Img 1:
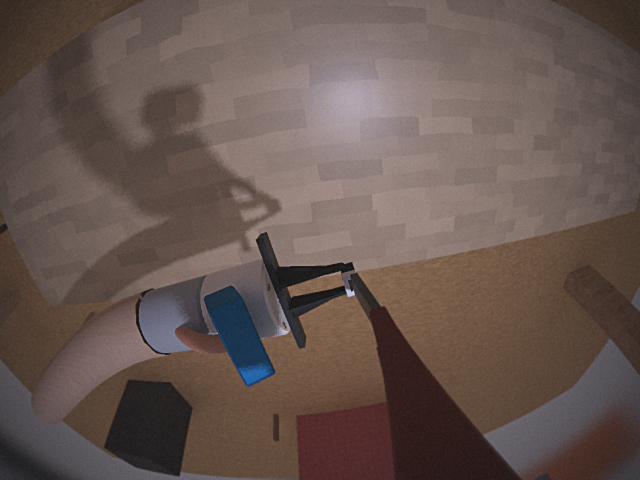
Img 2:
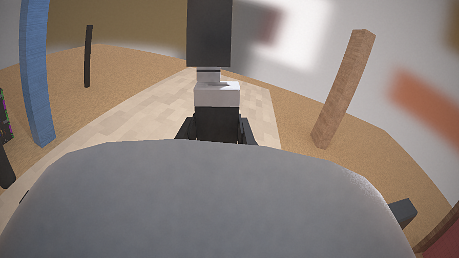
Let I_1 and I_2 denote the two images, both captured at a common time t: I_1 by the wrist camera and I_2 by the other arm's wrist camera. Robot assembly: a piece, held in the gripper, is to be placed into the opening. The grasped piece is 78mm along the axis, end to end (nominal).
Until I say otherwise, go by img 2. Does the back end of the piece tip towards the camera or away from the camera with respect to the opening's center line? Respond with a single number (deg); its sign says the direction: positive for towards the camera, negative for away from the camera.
-7

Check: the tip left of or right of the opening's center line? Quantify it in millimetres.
left, 3 mm

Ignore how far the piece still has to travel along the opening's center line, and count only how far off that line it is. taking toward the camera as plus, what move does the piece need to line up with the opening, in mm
+3 mm

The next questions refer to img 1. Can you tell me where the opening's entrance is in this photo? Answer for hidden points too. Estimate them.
(351, 285)

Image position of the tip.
(353, 280)

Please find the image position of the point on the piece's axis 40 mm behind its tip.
(370, 306)

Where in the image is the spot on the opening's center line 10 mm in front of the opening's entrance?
(353, 291)

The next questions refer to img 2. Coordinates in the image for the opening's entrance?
(217, 84)

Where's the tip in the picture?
(208, 81)

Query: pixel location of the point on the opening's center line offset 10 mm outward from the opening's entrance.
(217, 58)

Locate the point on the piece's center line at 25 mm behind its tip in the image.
(209, 17)

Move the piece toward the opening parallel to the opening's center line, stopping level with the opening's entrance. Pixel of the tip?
(208, 82)

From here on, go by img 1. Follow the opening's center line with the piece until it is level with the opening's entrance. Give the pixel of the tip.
(353, 280)

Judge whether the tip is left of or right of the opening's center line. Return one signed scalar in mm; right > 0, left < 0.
2
